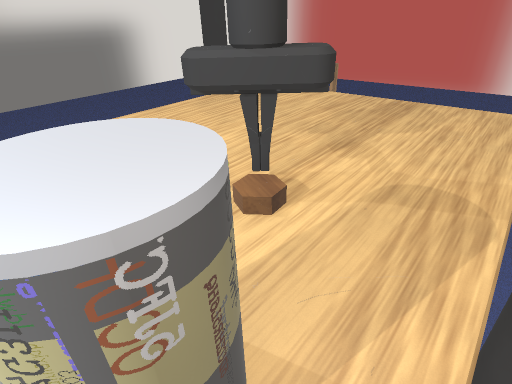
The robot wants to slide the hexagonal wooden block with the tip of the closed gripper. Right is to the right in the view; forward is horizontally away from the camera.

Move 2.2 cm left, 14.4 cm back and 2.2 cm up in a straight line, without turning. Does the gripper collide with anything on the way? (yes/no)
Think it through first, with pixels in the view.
Path of the gripper's tip: (261, 167) to (222, 245)
Height above the table: 1.2 cm to 3.4 cm
After 1.6 cm, a finger hits the hexagonal wooden block at (250, 174).
Answer: yes
